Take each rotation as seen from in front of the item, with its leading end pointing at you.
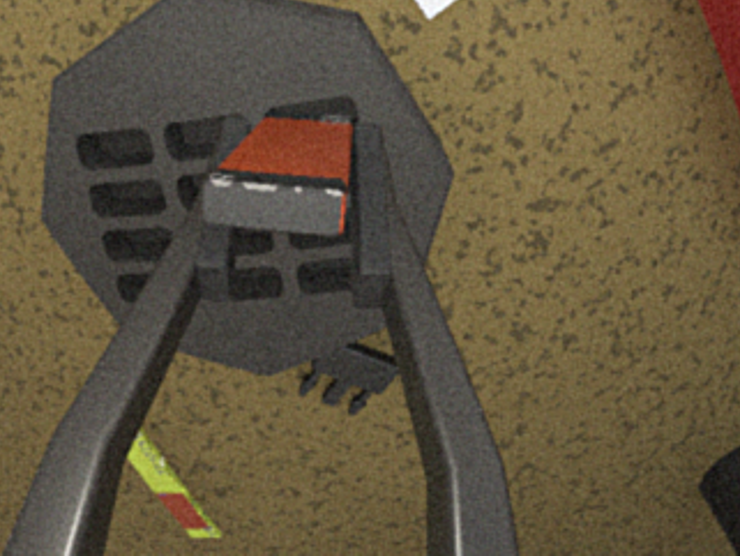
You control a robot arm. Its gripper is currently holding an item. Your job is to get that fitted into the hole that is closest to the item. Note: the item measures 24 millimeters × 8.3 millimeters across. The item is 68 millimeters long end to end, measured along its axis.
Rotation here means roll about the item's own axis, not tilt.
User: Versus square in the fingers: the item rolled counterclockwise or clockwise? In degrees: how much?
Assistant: 0 deg

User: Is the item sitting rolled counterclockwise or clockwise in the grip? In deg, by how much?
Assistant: 0 deg
